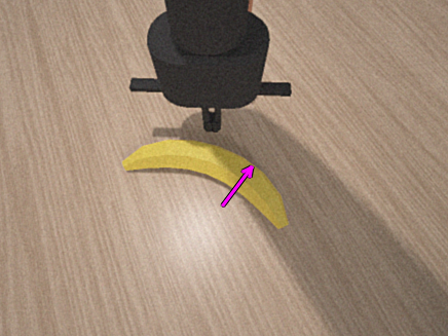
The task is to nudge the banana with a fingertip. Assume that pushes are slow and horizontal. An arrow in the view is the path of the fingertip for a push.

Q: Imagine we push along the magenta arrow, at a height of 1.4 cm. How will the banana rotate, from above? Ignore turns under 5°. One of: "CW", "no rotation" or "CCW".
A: CCW

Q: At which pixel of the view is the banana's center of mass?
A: (210, 167)

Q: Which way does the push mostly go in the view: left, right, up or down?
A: up

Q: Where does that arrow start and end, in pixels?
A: From (223, 205) to (251, 167)
